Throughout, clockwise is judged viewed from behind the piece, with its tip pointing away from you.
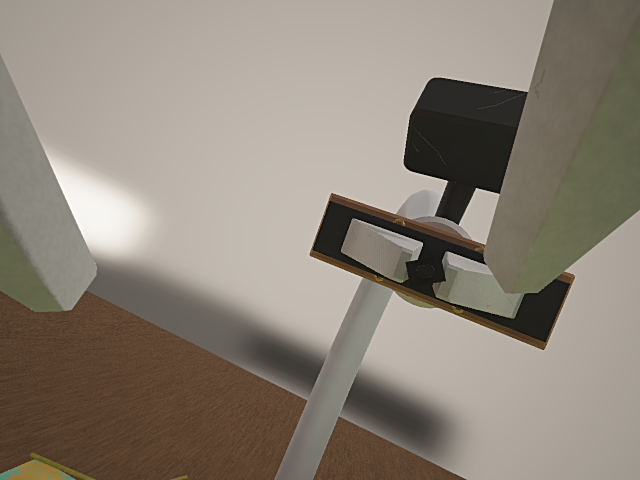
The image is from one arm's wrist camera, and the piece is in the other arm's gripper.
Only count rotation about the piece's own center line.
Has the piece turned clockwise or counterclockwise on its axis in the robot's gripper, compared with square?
Clockwise
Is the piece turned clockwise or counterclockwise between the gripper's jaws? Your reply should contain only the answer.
Clockwise
